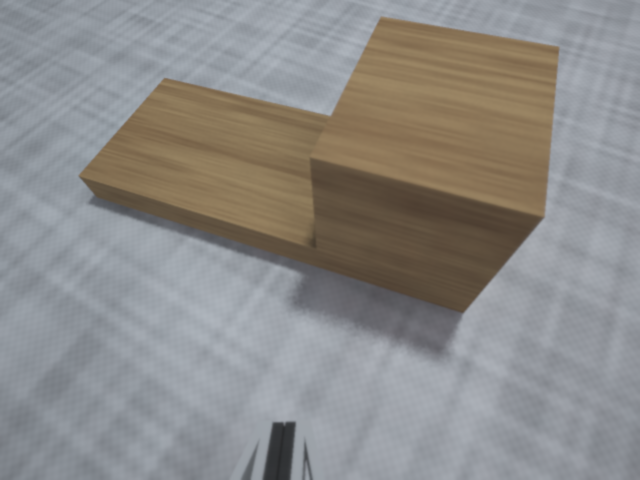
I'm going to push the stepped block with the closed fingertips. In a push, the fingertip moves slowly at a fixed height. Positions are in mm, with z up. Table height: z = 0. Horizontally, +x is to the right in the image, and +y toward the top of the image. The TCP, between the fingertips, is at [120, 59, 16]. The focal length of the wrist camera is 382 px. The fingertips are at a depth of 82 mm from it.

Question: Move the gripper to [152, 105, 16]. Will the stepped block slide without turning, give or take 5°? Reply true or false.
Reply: false
